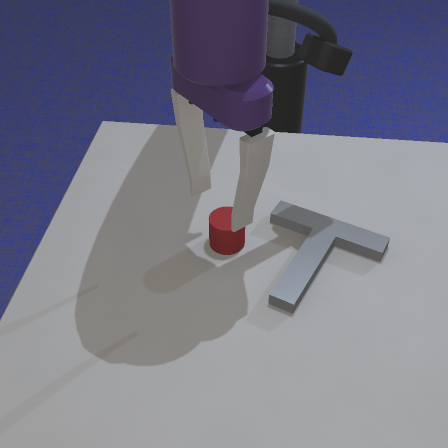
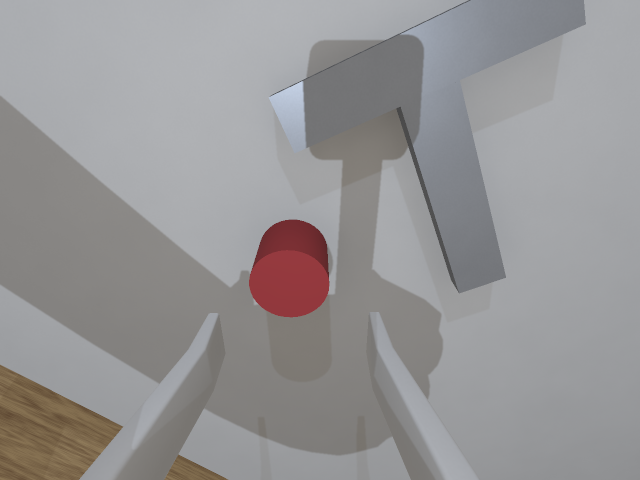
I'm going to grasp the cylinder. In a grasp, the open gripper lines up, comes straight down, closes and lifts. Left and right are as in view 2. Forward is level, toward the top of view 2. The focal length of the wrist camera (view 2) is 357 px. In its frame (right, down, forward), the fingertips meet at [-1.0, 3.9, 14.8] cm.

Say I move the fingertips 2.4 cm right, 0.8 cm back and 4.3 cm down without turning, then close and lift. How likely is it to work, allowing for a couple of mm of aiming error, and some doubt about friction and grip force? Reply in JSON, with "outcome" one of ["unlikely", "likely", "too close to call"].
{"outcome": "unlikely"}

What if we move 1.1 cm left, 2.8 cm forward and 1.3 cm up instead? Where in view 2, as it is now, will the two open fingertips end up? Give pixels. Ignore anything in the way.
[173, 298] and [346, 297]

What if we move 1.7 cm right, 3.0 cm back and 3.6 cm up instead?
[255, 467] and [420, 465]
